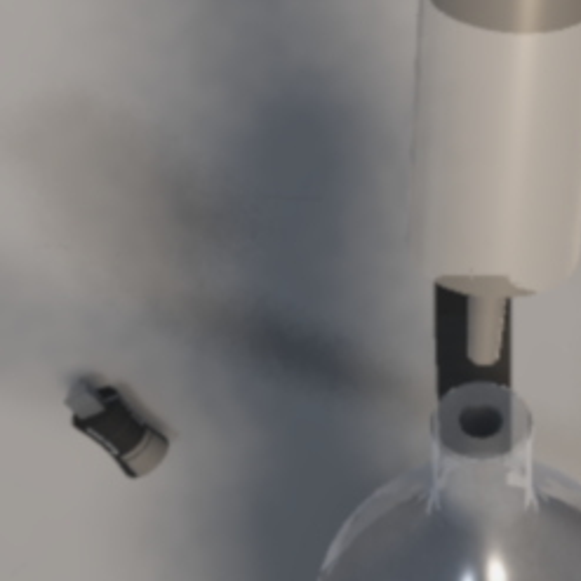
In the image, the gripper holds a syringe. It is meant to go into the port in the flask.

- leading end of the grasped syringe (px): (483, 355)
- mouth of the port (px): (481, 420)
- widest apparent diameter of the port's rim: 44 px
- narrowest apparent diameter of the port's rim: 36 px
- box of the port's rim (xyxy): [459, 402, 503, 438]
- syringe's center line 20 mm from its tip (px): (498, 169)
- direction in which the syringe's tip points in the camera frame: [-0.06, 0.91, 0.41]
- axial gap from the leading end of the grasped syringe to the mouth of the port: 5 mm
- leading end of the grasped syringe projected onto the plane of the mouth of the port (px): (483, 388)
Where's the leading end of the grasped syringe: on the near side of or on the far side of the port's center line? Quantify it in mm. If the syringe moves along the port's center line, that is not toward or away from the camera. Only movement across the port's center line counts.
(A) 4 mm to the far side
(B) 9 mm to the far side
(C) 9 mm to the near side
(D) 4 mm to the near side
A
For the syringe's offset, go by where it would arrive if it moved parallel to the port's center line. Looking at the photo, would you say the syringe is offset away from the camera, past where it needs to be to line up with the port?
Yes
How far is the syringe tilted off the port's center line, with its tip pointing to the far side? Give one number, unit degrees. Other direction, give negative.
-11
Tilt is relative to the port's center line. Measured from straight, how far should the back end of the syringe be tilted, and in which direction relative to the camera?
11°, toward the camera
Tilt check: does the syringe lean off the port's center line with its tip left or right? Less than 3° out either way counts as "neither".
left
